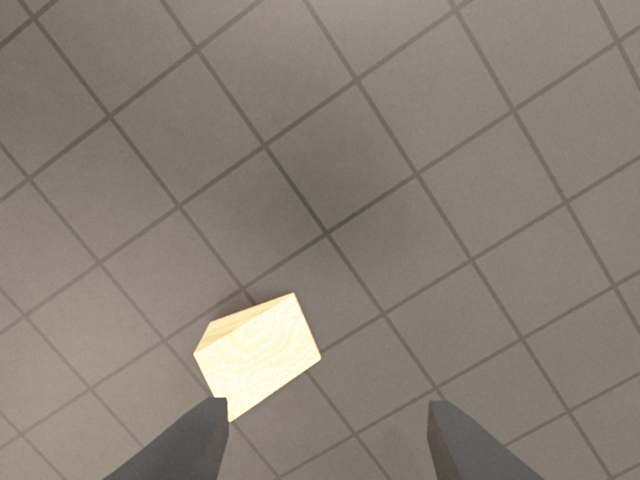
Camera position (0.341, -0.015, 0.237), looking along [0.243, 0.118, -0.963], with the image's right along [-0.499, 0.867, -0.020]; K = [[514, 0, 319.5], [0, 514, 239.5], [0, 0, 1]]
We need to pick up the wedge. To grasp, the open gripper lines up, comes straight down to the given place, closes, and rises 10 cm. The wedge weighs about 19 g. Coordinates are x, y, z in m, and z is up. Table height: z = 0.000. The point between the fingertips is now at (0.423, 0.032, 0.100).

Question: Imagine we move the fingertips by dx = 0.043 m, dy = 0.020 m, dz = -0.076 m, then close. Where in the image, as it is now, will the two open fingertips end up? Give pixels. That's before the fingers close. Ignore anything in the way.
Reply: (255, 406) and (384, 408)

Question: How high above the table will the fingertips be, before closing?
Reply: 0.024 m

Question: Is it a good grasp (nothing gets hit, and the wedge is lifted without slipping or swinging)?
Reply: No

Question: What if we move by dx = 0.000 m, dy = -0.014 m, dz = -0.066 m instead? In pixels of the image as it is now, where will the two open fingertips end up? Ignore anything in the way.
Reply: (229, 307) and (371, 309)

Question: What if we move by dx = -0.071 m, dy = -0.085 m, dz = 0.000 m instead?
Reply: (57, 58) and (296, 58)

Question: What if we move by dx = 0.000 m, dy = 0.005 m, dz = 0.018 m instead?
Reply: (232, 461) and (454, 465)

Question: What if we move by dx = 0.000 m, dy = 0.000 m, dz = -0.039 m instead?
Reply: (247, 354) and (408, 356)
